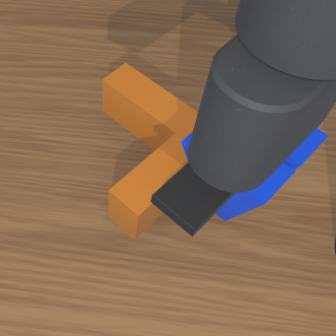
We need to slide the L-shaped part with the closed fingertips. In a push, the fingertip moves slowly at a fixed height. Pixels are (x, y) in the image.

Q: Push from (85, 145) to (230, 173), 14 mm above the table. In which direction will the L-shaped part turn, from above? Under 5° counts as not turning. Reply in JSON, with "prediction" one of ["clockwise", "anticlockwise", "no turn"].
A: {"prediction": "anticlockwise"}
